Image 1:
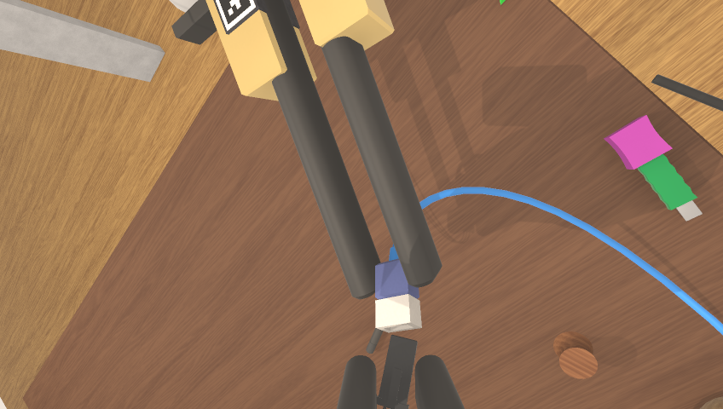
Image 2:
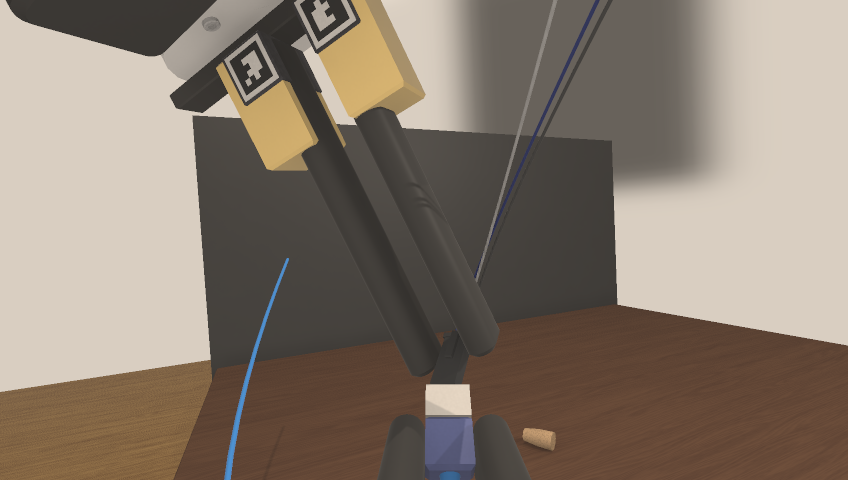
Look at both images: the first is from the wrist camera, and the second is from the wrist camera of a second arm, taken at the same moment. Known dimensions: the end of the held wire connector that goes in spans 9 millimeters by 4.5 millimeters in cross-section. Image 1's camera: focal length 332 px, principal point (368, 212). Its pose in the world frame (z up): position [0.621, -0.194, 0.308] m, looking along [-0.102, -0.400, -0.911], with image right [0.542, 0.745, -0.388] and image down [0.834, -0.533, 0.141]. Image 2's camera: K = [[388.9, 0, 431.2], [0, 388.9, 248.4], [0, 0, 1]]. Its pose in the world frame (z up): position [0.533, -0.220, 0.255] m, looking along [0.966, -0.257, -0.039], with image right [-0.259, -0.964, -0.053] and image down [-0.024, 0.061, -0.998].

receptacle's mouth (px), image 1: (398, 327)
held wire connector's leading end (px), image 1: (404, 338)
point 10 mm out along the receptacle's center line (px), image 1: (400, 359)
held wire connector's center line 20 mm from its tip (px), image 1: (392, 402)
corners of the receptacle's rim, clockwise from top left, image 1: (383, 328), (407, 324), (414, 327), (390, 330)
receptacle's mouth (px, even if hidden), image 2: (447, 392)
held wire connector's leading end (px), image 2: (444, 387)
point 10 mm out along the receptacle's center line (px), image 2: (446, 364)
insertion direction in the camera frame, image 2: [0.00, 0.64, -0.77]
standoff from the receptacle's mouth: 3 mm
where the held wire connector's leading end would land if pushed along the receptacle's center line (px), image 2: (444, 396)
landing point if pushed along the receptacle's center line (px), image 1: (404, 329)

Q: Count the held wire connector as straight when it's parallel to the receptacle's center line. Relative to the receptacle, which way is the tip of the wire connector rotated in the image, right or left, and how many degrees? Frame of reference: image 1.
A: Right, 15 degrees

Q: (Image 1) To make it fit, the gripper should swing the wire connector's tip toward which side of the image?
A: Left

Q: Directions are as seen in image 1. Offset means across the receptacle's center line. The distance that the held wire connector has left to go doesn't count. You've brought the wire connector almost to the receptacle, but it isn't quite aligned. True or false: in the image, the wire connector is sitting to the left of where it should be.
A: False

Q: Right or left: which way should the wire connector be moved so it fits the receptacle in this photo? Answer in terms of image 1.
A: left

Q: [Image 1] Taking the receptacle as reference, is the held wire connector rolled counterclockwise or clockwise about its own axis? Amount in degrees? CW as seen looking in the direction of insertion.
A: clockwise, 25 degrees

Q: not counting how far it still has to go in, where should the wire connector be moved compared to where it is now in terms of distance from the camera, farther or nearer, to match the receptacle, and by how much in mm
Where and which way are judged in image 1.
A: nearer, 2 mm

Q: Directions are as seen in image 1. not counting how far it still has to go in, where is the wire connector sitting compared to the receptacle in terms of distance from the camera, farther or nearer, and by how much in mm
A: farther, 2 mm

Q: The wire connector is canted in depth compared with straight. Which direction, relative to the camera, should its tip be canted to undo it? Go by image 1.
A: Away from the camera

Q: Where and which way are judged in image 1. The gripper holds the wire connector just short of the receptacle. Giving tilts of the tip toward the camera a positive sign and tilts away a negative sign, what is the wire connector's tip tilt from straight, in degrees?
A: +7°

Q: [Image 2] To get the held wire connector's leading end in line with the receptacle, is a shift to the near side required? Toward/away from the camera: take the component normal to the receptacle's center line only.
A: yes
